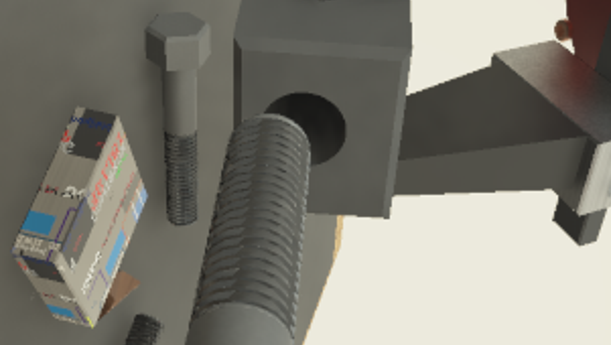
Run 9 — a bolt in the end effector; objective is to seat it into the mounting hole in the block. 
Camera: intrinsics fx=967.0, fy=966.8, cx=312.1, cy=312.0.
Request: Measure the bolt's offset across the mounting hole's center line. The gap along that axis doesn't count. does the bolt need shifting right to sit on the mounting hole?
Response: yes
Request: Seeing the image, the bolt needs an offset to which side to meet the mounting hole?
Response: The right
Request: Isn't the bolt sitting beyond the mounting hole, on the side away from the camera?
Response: No
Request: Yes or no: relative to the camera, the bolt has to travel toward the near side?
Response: No
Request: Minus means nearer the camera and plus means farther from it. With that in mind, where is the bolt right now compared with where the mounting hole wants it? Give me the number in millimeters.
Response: -4.0 mm
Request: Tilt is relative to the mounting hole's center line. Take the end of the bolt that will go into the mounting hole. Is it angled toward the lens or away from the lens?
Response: Away from the lens
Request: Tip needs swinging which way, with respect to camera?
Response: Toward the camera.
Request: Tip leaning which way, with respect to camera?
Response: Away from the camera.
